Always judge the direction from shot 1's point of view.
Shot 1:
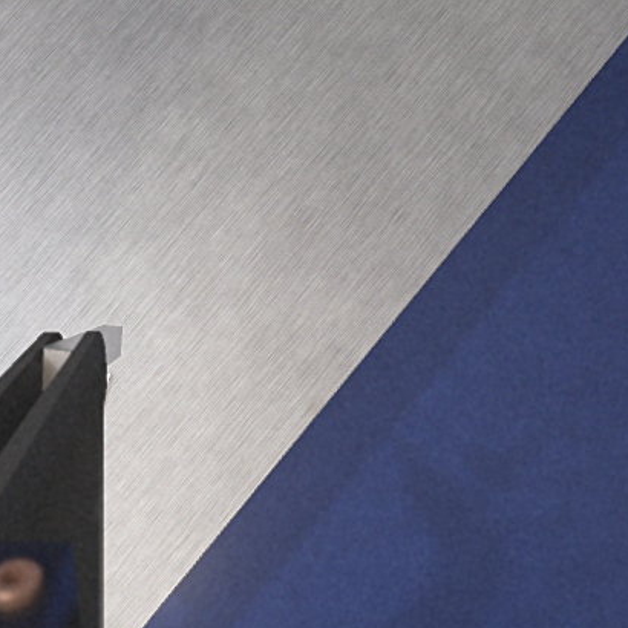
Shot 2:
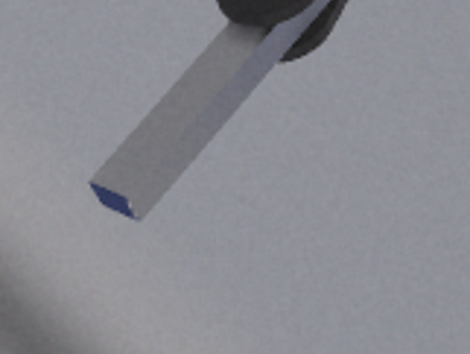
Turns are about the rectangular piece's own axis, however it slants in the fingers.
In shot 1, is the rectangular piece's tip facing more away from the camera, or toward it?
away

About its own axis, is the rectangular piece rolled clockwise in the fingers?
yes
